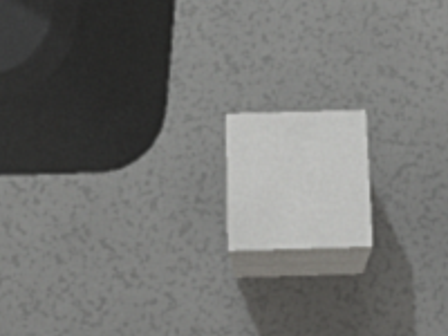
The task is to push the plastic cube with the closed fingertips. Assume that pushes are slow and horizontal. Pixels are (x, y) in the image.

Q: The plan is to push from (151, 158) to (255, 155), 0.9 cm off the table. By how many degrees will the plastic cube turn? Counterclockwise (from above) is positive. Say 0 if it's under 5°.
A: -17
